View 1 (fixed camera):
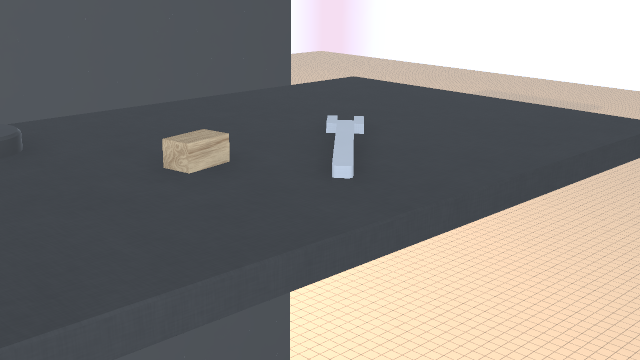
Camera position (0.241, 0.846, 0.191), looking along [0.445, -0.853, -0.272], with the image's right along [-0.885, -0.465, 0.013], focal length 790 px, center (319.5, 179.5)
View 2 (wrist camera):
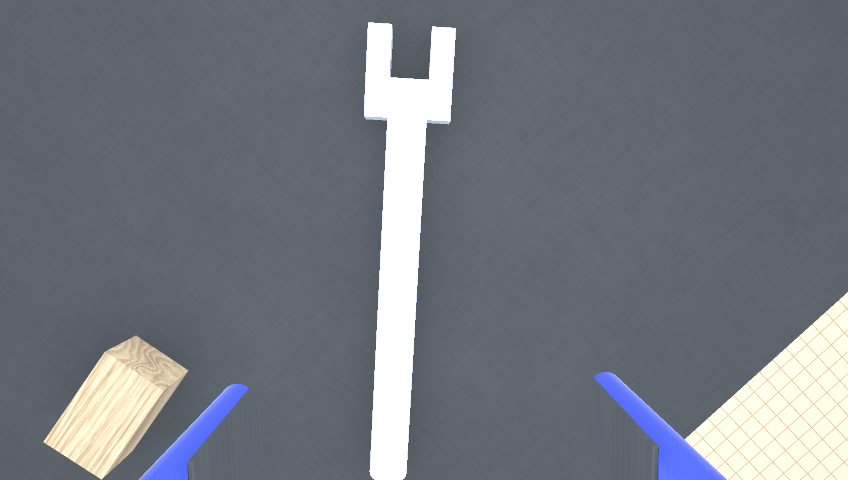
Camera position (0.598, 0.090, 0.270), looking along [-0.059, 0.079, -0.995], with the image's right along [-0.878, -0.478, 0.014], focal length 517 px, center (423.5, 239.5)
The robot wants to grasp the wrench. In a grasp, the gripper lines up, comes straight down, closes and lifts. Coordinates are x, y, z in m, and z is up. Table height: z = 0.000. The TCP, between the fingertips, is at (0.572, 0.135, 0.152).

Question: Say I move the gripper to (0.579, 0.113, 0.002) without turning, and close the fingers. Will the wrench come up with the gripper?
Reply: Yes

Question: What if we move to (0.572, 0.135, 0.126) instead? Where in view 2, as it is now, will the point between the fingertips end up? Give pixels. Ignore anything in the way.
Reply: (421, 371)

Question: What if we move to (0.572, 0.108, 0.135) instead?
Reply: (470, 297)

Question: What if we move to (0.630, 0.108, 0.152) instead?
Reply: (254, 191)
